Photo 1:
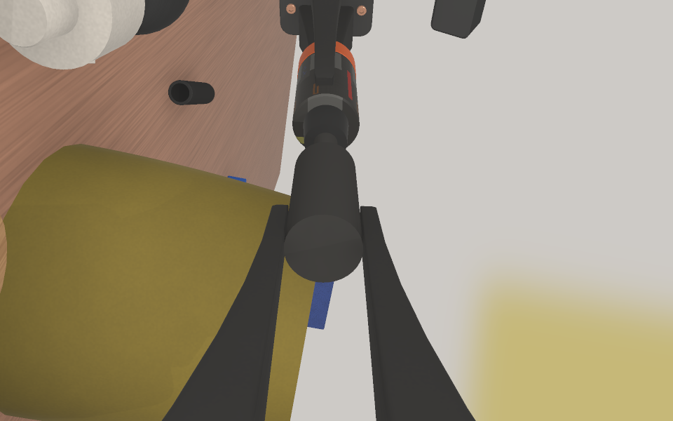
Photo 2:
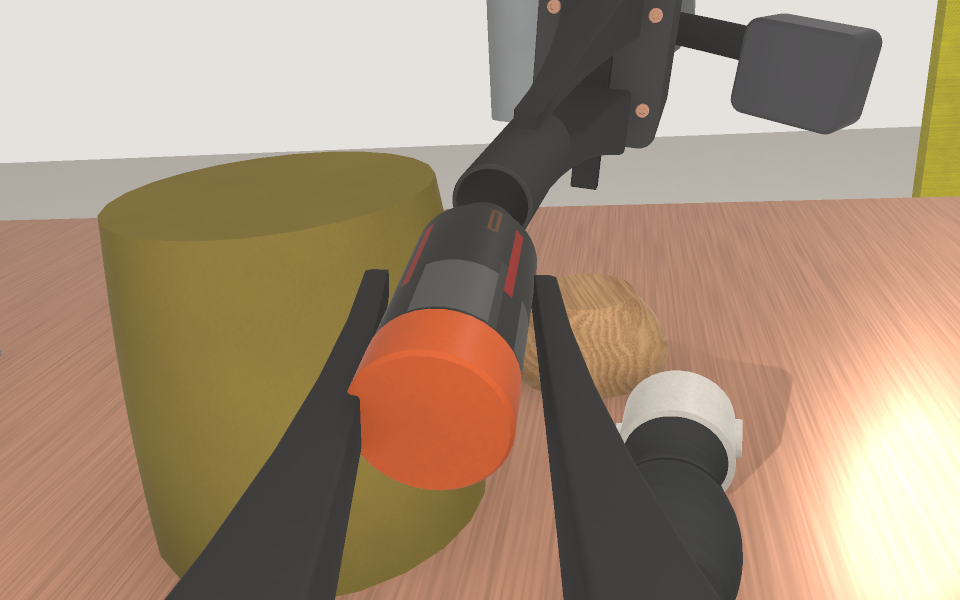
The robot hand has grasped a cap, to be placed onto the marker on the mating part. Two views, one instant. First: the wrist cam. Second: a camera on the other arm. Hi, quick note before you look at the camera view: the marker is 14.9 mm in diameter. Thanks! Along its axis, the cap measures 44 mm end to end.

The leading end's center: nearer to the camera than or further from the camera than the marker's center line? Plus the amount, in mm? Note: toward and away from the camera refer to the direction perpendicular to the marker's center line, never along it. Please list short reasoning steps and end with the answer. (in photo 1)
Photo 1: leading end at (325, 170), marker at (325, 156)
Photo 2: leading end at (491, 204), marker at (488, 218)
Let g be the gap along the axis, d the offset away from photo 1's camera, and s the offset to the right in photo 1
s ≈ 0.0 mm
In photo 1 it looks 4.1 mm out along the axis: 0.51 g + 0.86 d = 4.1
In photo 2 it looks -0.2 mm across the axis (right is positive): -0.98 d - 0.21 s = -0.2
Solving: g = 7.7 mm, d = 0.2 mm
Answer: 0.2 mm further

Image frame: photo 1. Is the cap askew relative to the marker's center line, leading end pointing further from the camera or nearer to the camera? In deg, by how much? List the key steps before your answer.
Leading end at (325, 170)
30 mm back along its center line: (324, 219)
If it were straight, that would be at (324, 235)
The difference has a component of 14.8 px nearer to the camera
At about 3.21 px/mm, that's 14.8 / 3.21 = 4.6 mm
Its rear end leans asin(4.6 / 30) = 9° that way, so its leading end points further from the camera
Answer: 9° further
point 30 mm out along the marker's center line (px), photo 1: (324, 215)
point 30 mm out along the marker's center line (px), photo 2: (502, 169)
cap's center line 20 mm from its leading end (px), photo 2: (514, 174)
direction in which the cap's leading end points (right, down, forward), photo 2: [-0.27, 0.45, -0.85]
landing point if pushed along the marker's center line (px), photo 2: (487, 218)
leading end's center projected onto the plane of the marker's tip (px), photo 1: (325, 156)
